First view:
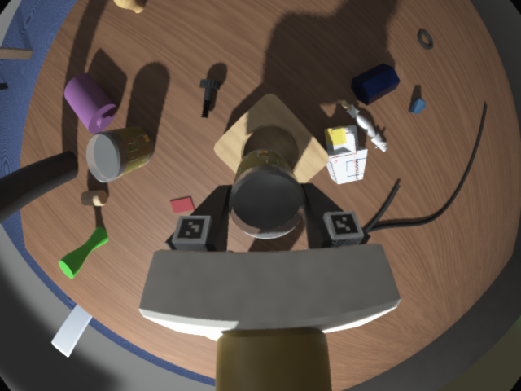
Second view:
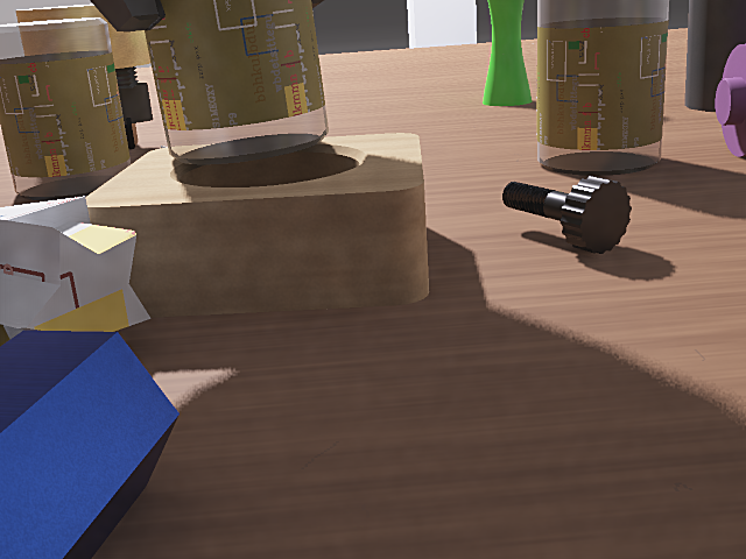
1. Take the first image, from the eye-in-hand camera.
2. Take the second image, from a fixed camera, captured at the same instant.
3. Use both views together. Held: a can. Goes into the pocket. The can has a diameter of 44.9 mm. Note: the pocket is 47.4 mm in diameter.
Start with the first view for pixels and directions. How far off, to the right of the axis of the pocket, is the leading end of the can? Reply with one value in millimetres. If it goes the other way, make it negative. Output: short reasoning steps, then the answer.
Leading end at [263, 173], pocket at [271, 154]
Gap along the axis ≈ 1.3 mm
Pushed straight in, it lands at [263, 173]
Its miss has a component of 7.9 px to the left
Scale that way ≈ 1.17 px/mm
Offset = 7.9 / 1.17 = 6.8 mm
Final answer: -6.8
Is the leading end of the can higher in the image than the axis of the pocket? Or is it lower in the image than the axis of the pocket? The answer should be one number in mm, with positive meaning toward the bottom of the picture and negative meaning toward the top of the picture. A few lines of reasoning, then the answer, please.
Leading end at [263, 173], pocket at [271, 154]
Gap along the axis ≈ 1.3 mm
Pushed straight in, it lands at [263, 173]
Its miss has a component of 19.2 px toward the bottom of the picture
Scale that way ≈ 1.14 px/mm
Offset = 19.2 / 1.14 = 16.8 mm
Final answer: 16.8
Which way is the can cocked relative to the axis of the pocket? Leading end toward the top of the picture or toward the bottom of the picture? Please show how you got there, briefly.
Leading end at [263, 173]
50 mm back along its center line: [266, 198]
If it were straight, that would be at [264, 195]
The difference has a component of 3.7 px toward the bottom of the picture
At about 1.49 px/mm, that's 3.7 / 1.49 = 2.5 mm
Its rear end leans asin(2.5 / 50) = 3° that way, so its leading end points toward the top of the picture
Final answer: Up
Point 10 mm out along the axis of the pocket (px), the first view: [272, 156]
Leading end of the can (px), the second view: [251, 147]
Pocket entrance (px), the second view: [269, 163]
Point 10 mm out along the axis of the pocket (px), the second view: [265, 125]
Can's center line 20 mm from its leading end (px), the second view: [238, 75]
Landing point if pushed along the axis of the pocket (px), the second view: [251, 152]
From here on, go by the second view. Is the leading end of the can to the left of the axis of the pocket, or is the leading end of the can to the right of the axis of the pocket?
Left
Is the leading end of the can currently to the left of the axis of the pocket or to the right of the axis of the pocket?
Left
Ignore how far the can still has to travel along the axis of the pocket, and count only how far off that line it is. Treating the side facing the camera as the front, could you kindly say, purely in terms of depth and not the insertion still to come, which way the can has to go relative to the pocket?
Toward the front
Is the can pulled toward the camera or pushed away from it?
pushed
